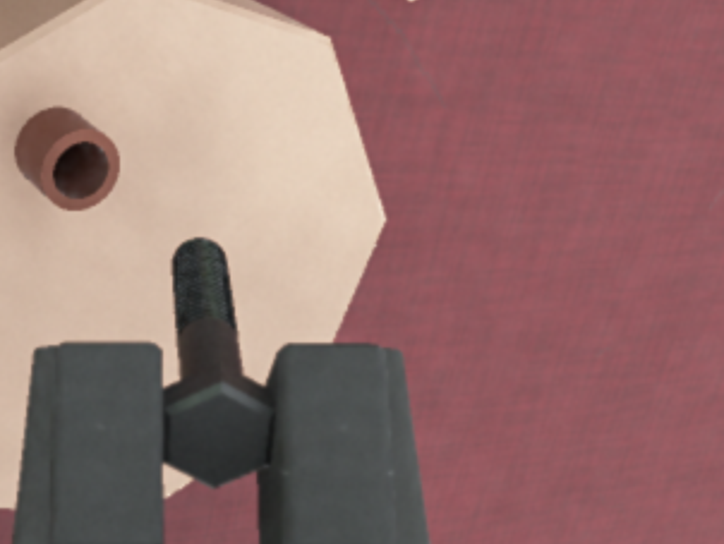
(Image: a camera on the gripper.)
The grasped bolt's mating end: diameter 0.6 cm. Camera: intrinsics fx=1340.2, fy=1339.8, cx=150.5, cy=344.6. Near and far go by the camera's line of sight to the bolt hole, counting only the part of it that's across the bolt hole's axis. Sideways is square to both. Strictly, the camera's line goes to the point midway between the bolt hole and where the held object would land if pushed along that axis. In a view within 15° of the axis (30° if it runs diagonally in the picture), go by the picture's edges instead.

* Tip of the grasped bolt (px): (199, 261)
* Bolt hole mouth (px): (81, 170)
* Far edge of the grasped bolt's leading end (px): (216, 279)
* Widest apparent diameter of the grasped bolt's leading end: 55 px
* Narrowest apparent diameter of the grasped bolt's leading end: 49 px
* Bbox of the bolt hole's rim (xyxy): [53, 141, 108, 199]
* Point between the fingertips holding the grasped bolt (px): (212, 378)
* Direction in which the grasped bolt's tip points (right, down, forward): [-0.02, -0.49, 0.87]
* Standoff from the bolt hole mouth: 31.1 mm
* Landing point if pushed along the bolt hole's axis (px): (81, 161)
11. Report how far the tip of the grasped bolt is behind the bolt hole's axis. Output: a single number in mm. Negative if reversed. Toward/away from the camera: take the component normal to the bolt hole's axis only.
-0.9
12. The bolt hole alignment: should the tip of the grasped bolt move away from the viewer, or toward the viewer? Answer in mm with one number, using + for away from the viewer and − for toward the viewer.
0.9
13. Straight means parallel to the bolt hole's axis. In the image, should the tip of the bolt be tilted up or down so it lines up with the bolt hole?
down
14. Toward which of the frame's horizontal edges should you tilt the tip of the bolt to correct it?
Toward the bottom edge
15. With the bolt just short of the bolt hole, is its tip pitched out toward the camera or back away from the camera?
Back away from the camera
